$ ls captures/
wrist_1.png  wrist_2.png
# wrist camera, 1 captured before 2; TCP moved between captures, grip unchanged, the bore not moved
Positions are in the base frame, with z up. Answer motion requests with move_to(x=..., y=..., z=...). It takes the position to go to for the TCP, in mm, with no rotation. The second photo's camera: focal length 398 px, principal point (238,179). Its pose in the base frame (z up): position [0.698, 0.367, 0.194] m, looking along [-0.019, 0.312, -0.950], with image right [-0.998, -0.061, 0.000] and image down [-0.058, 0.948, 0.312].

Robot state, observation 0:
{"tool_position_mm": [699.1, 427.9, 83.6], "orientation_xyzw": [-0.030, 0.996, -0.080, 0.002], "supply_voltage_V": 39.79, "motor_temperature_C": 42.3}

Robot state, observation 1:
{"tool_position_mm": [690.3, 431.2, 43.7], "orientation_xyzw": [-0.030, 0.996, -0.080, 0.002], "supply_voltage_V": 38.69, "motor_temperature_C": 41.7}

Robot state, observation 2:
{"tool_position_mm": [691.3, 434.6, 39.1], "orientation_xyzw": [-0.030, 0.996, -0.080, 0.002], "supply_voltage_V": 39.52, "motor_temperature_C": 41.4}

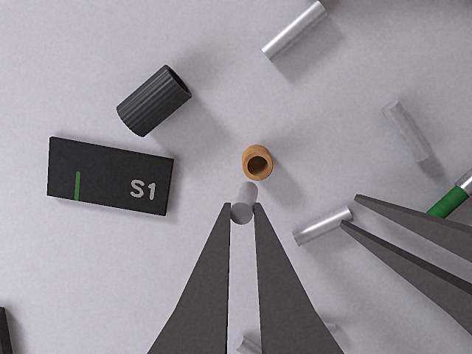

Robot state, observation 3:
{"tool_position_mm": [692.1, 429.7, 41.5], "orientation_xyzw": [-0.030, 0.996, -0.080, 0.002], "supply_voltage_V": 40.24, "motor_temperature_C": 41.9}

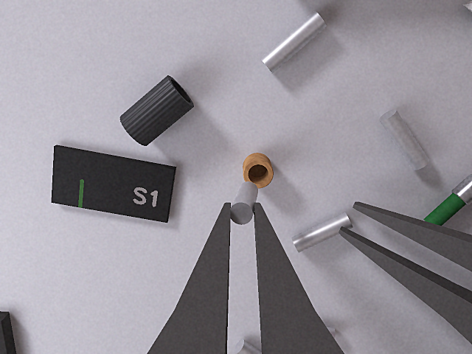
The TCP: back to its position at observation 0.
move_to(x=699.1, y=427.9, z=83.6)
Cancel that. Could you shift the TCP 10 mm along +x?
move_to(x=702.1, y=429.7, z=41.5)
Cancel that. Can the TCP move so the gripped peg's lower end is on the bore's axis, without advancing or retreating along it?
move_to(x=687.2, y=425.0, z=41.5)
